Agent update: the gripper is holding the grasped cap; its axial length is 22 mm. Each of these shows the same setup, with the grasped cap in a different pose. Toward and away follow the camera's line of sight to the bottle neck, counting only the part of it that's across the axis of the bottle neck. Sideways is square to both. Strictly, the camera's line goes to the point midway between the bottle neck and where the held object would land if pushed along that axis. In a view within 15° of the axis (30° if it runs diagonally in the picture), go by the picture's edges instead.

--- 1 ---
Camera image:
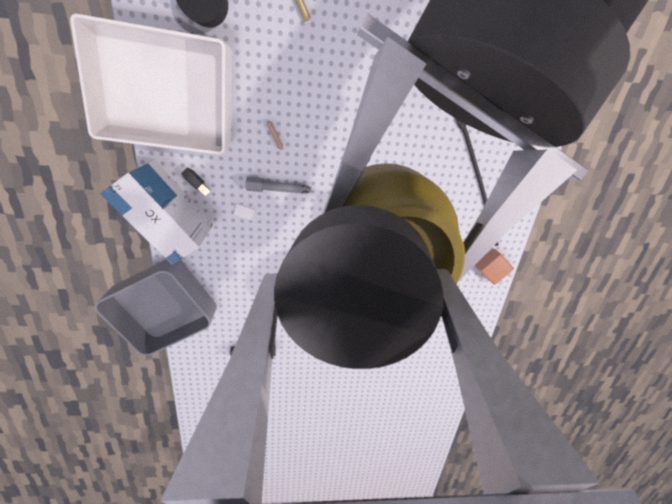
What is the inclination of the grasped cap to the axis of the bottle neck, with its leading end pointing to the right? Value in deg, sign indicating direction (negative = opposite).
7
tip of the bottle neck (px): (403, 266)

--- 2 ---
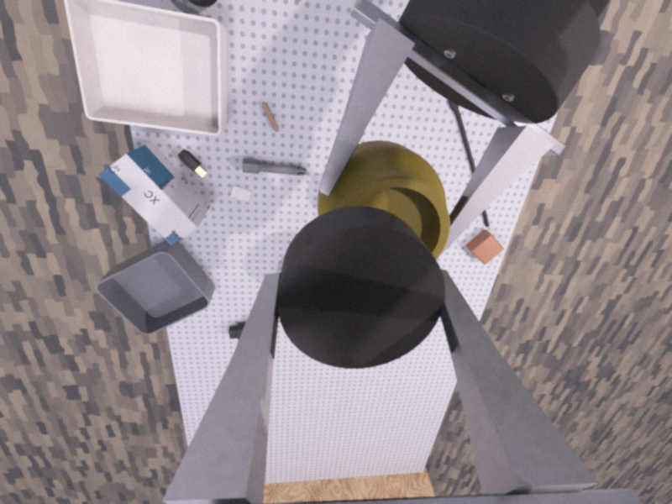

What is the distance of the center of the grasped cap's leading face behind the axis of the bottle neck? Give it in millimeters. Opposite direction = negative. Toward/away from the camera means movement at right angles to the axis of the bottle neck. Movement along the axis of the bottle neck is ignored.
0.8

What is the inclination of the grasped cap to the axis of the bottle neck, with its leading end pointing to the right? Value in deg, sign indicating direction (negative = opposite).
-2
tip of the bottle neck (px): (393, 234)
